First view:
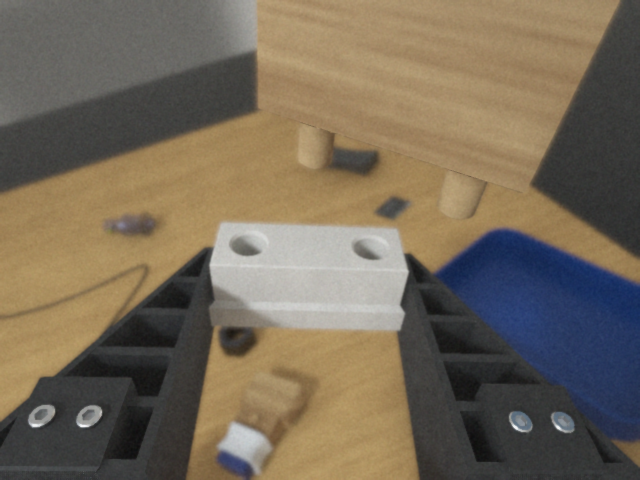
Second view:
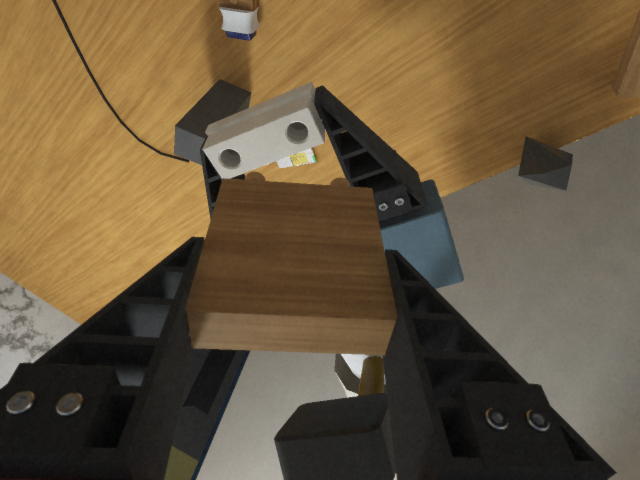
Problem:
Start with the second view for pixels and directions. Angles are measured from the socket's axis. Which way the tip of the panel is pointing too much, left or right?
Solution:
It points too much to the left.
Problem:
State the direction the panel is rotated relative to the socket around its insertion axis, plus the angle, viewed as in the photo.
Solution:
clockwise, 28.0°
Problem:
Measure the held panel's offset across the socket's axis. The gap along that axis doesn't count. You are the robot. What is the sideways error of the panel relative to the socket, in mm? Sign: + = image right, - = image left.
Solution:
+17 mm
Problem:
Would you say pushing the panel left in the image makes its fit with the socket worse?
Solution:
No
